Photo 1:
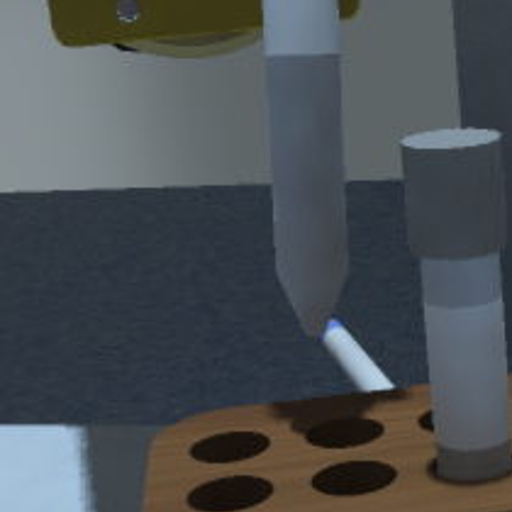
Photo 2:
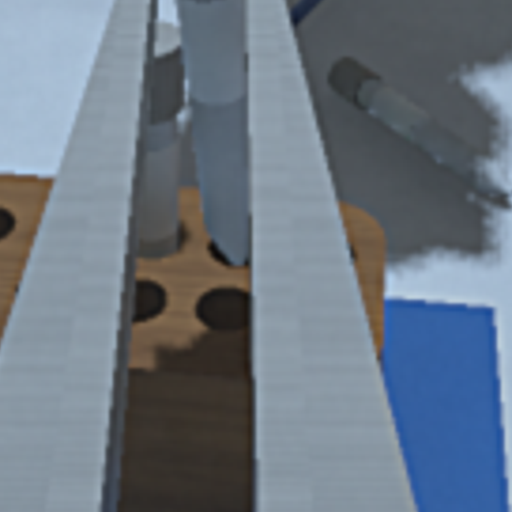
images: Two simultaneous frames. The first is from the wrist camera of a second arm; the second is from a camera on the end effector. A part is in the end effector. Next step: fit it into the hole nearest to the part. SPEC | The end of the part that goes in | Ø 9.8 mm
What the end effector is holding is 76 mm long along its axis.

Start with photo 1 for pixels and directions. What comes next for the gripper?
Swing the part's top 4 degrees left and 8 degrees towards the camera, pivoting on its tip. Move the part 2.5 mm right and 3.4 mm towards the camera. Then push it straight in.
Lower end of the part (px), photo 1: [315, 334]
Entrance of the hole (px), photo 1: [344, 432]
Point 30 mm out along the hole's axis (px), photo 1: [322, 222]
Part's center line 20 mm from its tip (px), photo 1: [308, 188]
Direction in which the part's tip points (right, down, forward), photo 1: [0.02, 0.98, 0.18]
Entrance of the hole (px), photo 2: [226, 308]
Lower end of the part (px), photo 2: [238, 259]
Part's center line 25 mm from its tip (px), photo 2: [226, 145]
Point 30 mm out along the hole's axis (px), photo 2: [226, 162]
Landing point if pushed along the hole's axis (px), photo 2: [238, 324]
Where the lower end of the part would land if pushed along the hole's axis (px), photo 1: [325, 425]
